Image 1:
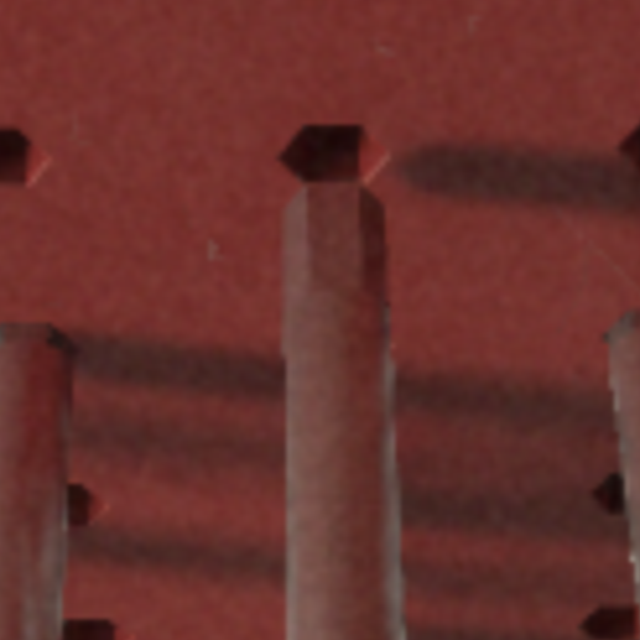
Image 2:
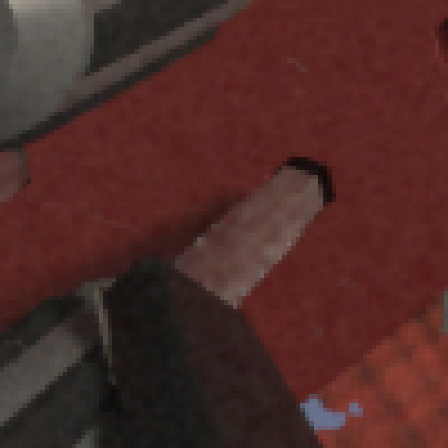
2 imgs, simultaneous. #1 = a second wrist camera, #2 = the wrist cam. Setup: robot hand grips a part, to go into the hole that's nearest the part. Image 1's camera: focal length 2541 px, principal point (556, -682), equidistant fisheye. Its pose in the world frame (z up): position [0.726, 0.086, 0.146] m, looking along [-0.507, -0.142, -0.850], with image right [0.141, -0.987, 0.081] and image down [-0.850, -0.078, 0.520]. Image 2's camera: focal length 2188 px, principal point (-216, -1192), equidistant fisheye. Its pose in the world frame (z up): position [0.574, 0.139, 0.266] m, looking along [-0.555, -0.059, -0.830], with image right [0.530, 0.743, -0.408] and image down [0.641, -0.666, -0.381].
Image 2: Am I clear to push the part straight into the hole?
Yes. It's lined up and straight, so slide it straight in.
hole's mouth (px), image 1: (333, 157)
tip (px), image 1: (333, 203)
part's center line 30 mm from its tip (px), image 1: (345, 575)
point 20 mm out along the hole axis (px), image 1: (339, 389)
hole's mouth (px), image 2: (300, 187)
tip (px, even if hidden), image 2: (292, 195)
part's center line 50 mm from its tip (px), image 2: (171, 316)
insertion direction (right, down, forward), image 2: [0.41, 0.38, 0.83]
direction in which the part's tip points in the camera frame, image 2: [0.41, 0.38, 0.83]
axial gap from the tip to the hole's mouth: 4.3 mm
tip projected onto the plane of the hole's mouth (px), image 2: (300, 187)
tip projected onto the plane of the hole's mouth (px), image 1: (332, 157)
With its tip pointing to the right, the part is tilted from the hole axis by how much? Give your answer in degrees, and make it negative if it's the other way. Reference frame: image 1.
0
